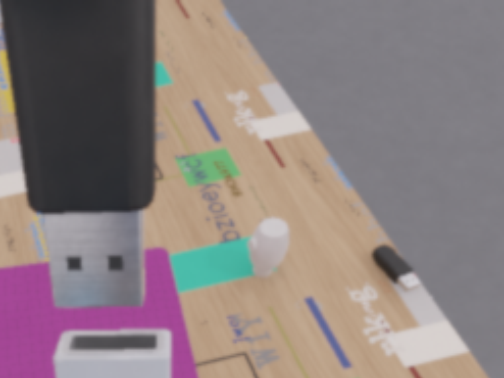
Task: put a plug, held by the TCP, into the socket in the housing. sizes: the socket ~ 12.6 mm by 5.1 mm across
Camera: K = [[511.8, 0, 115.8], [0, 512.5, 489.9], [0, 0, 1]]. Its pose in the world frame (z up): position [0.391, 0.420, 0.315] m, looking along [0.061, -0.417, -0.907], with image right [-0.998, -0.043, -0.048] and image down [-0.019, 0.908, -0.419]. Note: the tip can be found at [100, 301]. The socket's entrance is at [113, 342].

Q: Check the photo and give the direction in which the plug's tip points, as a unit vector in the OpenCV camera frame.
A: [0.05, 0.75, 0.65]
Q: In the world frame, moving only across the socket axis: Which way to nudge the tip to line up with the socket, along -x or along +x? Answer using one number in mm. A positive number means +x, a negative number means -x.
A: -1.5
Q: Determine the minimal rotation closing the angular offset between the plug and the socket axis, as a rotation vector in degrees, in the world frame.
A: [0, 0, 0]
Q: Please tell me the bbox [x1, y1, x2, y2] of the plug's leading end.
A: [54, 294, 144, 308]
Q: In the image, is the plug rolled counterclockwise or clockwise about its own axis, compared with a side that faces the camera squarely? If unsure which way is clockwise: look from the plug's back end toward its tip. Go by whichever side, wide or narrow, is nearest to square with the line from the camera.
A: Clockwise
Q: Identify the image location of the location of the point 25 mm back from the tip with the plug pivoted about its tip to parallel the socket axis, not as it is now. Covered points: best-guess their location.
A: [82, 65]
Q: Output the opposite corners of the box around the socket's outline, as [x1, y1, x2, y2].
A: [67, 334, 157, 351]
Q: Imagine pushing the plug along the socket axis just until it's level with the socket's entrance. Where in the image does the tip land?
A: [103, 342]
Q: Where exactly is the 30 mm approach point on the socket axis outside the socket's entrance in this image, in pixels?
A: [97, 76]
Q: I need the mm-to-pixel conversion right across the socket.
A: 6.9
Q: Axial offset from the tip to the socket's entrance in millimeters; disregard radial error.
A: 6.0 mm
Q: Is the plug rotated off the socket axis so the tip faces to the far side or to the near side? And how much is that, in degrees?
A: 0°
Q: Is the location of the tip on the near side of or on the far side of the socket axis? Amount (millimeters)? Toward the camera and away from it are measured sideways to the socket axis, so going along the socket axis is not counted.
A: Far side, 0.2 mm
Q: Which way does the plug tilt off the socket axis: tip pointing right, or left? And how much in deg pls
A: 0°
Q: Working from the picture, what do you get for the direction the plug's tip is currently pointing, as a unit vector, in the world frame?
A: [-0.02, 0.41, -0.91]
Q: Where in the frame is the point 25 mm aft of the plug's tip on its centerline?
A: [83, 65]
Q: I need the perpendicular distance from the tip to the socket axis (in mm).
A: 1.5 mm
